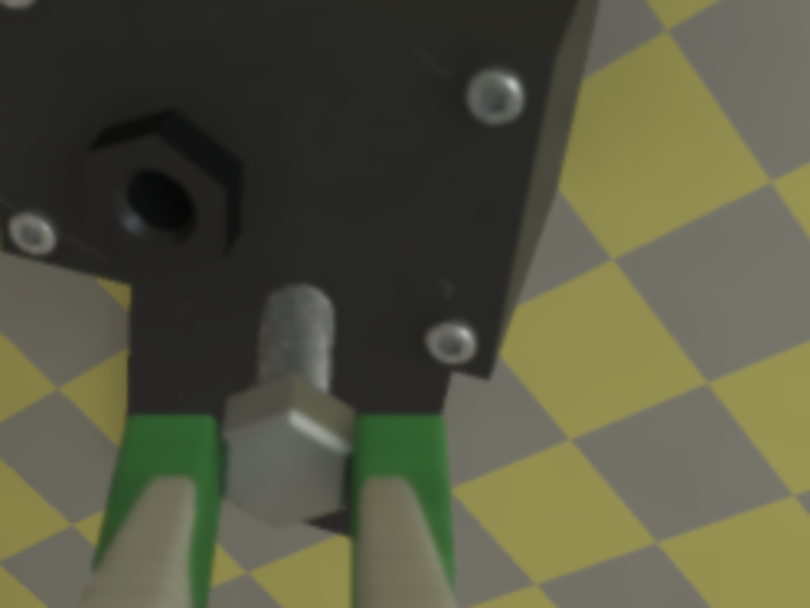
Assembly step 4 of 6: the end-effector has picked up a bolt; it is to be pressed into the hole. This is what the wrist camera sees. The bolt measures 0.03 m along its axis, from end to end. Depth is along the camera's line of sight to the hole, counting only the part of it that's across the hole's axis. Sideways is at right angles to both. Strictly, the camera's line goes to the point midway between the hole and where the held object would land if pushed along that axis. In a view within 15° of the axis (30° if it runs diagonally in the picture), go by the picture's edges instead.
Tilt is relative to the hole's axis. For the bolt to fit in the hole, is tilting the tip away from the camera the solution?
No
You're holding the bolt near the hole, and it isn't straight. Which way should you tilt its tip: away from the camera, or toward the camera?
toward
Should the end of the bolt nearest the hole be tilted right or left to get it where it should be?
right
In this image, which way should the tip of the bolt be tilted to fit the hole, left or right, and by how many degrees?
Right, 10 degrees
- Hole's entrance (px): x=155, y=207
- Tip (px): x=298, y=313
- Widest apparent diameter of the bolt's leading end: 69 px
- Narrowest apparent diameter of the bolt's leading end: 59 px
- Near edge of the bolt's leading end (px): x=313, y=287
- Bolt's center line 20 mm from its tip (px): x=289, y=416
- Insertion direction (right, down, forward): [0.27, -0.68, 0.68]
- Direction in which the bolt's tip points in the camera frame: [0.00, -0.61, 0.79]
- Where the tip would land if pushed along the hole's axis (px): x=325, y=260
